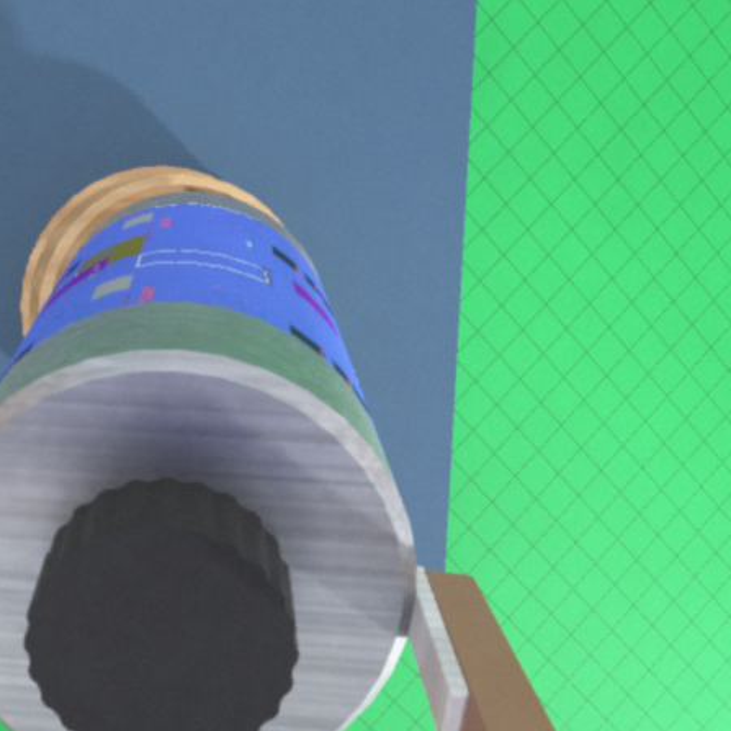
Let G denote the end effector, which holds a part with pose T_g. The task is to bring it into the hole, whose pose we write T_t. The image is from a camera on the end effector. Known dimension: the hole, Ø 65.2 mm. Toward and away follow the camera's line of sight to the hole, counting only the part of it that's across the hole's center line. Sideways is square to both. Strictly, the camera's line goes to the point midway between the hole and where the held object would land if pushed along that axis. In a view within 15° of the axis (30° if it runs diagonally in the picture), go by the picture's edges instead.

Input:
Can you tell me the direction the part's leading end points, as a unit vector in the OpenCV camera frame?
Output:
[0.06, -0.26, 0.96]
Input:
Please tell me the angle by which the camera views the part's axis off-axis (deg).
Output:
18
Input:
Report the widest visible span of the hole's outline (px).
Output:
262
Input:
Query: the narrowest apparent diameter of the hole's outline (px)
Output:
249
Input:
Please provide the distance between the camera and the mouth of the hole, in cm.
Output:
24.7 cm
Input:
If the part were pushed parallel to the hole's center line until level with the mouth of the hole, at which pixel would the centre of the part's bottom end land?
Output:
[178, 315]
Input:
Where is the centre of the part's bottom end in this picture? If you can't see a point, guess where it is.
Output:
[190, 322]
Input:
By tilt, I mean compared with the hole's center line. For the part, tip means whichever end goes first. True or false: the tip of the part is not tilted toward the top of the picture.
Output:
False
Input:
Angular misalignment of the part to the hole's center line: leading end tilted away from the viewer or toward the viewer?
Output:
Away
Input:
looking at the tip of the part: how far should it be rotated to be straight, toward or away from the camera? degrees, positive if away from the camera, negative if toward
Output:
-11°
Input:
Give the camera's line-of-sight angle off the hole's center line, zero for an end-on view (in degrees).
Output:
17
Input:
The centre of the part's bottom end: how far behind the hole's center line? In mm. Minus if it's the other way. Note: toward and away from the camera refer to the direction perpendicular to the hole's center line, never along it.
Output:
-0.2
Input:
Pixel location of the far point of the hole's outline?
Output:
[286, 373]
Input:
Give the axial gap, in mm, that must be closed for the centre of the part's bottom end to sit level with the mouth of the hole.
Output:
11.3 mm
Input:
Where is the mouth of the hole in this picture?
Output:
[179, 315]
